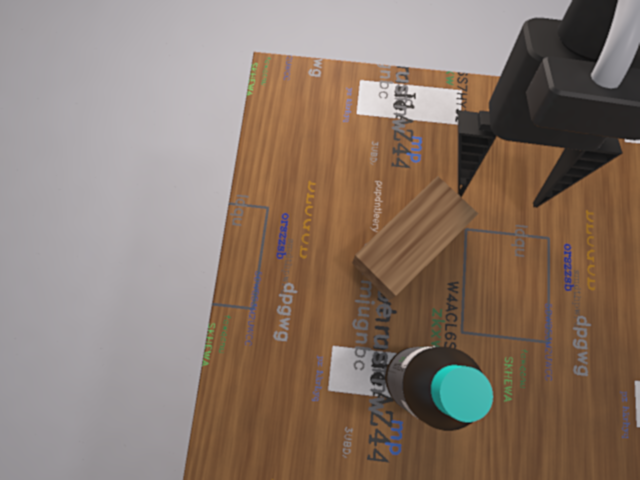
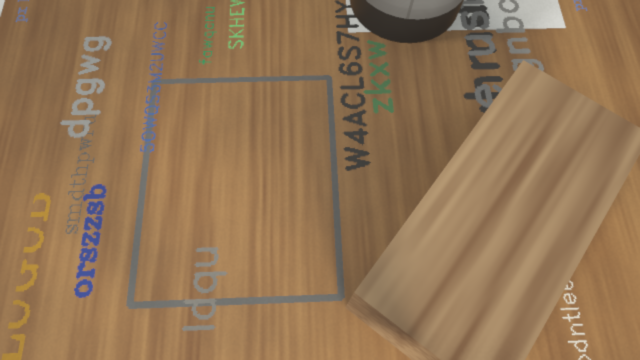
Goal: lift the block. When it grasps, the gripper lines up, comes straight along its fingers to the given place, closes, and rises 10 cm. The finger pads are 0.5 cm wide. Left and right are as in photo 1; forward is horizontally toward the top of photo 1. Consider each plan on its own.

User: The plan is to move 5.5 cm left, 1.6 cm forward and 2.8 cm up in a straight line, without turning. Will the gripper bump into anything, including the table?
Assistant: Yes

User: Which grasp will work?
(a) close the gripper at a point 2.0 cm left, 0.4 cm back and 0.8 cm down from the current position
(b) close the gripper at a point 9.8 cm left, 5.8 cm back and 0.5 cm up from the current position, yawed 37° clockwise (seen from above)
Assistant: (b)

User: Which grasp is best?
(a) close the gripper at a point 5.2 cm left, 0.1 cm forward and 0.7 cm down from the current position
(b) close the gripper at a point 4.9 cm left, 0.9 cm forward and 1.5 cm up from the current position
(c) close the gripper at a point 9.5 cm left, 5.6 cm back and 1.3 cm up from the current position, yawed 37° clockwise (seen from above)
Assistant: (c)

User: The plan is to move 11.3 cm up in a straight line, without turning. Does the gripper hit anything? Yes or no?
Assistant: No

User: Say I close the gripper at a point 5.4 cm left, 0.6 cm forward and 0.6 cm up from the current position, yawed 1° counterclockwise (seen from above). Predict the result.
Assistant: It slips out as the fingers close.

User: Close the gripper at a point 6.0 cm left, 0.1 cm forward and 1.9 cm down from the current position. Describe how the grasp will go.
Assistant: A finger hits the table on the way in.

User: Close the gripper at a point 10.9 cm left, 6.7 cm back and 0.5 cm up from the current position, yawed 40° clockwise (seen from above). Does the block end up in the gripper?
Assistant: Yes.

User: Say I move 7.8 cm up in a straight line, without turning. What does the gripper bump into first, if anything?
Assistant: Nothing

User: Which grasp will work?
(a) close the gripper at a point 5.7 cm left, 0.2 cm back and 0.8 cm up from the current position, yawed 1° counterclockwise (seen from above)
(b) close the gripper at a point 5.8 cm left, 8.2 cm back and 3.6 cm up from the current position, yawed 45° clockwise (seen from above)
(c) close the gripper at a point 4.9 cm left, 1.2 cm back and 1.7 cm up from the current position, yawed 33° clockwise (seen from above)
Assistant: (c)

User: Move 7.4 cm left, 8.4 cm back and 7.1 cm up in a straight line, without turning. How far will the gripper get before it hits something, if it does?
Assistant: About 0.9 cm

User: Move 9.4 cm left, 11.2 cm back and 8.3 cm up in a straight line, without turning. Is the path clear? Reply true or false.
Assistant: false

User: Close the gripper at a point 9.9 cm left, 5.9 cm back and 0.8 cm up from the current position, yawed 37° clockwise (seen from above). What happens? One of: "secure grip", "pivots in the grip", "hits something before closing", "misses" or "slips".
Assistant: secure grip

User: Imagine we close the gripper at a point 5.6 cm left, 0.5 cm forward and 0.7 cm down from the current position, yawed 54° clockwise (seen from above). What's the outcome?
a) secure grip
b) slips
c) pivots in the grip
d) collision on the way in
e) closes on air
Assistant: d
